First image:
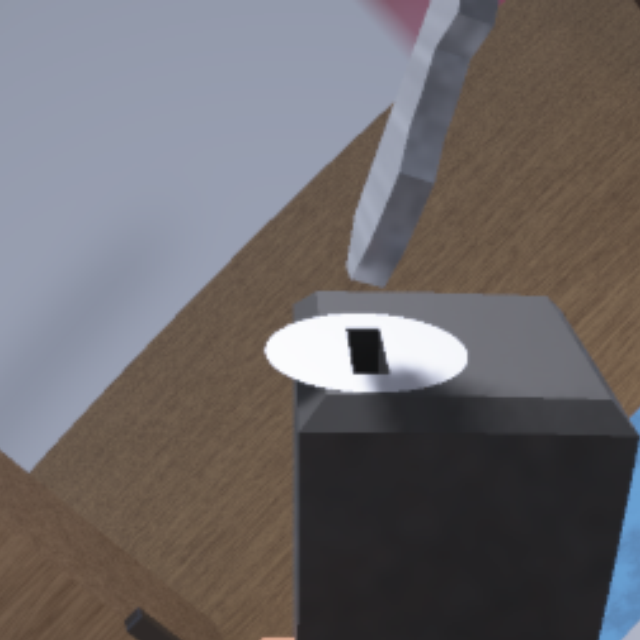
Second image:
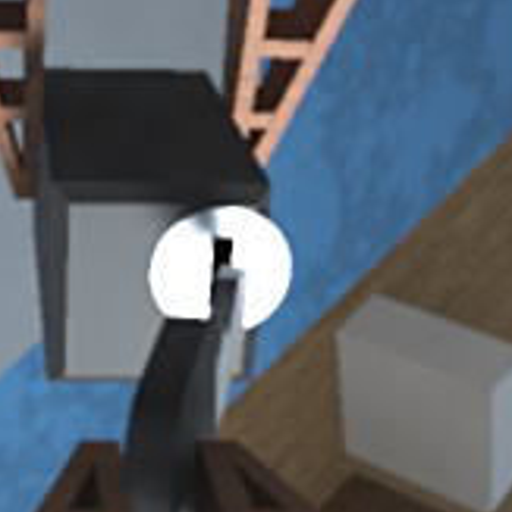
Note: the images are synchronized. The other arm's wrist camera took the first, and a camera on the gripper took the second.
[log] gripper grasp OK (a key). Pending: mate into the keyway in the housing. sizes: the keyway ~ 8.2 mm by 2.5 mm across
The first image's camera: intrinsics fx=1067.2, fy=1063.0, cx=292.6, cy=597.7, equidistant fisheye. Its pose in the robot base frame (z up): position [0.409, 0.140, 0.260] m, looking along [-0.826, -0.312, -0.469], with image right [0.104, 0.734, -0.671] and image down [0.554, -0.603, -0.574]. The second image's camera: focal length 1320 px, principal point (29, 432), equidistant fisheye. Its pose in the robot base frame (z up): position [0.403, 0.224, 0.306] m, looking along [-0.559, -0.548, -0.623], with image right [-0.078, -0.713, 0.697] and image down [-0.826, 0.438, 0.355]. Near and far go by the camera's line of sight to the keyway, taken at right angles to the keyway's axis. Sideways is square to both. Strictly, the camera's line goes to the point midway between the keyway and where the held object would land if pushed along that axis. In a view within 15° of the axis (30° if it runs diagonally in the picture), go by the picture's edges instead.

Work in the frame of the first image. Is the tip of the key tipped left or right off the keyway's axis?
left
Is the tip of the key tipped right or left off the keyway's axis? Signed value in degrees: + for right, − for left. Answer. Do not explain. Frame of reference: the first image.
-17
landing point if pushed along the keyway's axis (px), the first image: (361, 361)
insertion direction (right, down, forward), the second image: [-0.03, -0.52, 0.85]
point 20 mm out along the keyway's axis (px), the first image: (375, 62)
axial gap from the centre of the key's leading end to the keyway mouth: 6.1 mm
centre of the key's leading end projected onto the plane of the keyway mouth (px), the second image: (227, 254)
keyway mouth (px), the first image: (366, 350)
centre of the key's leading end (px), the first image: (364, 277)
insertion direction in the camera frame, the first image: [0.00, 0.80, 0.59]
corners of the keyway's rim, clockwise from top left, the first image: (345, 328), (379, 328), (390, 374), (352, 374)
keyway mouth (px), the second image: (220, 271)
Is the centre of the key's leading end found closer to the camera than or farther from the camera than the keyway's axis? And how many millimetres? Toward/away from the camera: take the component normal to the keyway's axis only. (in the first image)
closer, 2.0 mm
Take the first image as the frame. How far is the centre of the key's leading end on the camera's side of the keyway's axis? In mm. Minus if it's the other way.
+2.0
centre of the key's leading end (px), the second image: (237, 279)
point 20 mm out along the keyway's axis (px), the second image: (257, 365)
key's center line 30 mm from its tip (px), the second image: (189, 434)
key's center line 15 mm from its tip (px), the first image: (443, 62)
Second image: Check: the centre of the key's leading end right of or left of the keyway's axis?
right
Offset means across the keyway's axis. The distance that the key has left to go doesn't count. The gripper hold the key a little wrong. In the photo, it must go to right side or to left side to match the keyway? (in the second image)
Left side
